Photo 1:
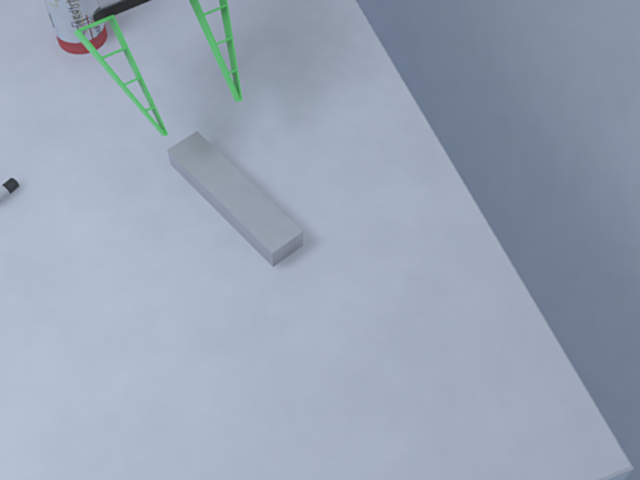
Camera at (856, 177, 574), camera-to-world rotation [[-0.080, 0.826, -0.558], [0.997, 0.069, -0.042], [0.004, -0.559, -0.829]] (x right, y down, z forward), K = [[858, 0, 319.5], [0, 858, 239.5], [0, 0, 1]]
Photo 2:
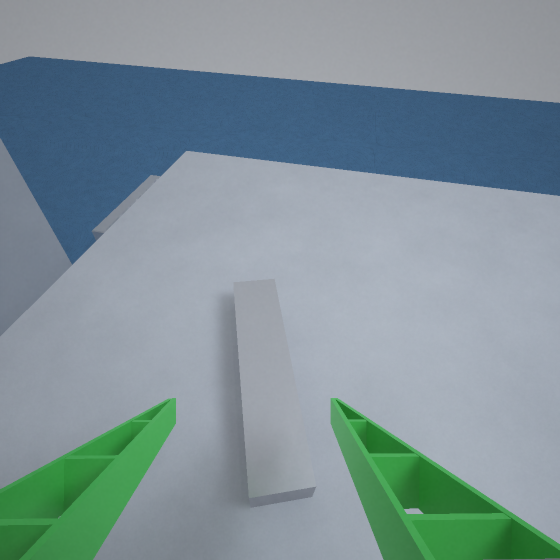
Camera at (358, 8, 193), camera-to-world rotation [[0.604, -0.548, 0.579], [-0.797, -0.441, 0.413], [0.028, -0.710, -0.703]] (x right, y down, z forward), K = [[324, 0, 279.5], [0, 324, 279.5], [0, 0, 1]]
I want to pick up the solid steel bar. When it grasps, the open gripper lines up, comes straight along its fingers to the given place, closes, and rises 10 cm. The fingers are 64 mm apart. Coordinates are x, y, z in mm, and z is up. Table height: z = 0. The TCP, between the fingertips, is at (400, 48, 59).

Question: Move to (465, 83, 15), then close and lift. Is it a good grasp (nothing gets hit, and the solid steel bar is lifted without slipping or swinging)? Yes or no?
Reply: Yes
